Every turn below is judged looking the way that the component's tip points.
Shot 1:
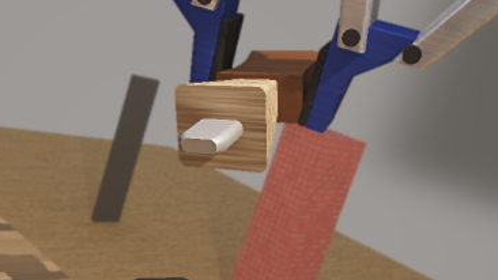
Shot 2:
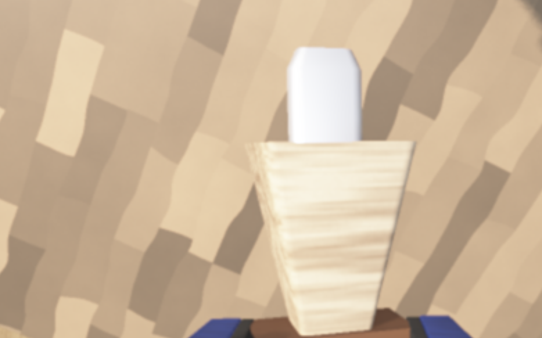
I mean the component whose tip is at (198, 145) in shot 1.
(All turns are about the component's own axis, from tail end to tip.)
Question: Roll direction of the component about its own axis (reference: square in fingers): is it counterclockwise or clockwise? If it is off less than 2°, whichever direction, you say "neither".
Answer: clockwise
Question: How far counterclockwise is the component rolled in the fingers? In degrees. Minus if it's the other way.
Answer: -16.0
